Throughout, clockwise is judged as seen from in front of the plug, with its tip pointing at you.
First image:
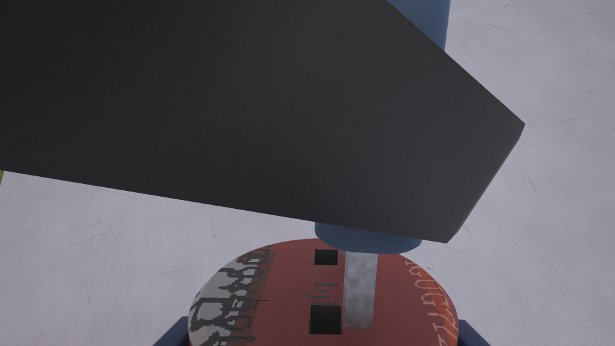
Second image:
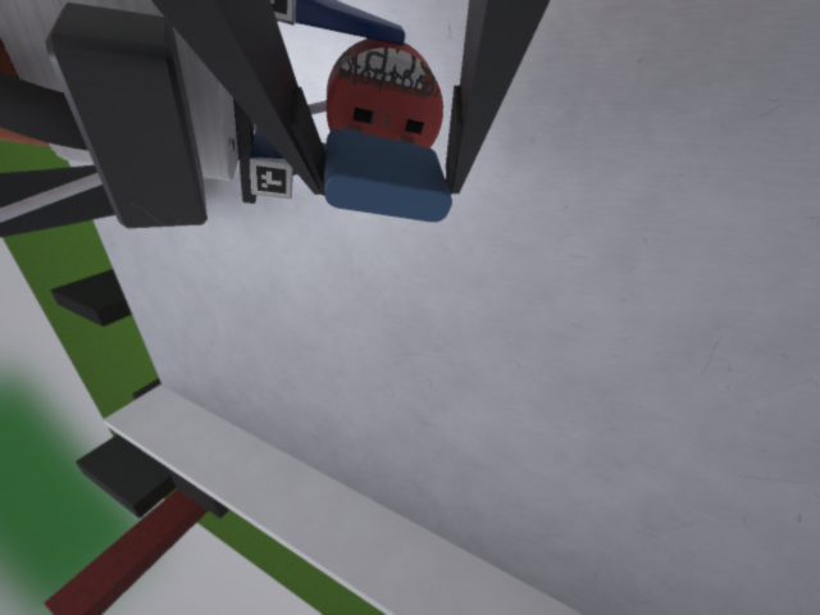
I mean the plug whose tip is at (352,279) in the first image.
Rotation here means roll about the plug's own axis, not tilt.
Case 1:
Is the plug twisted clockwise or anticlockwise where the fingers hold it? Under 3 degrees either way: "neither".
Anticlockwise
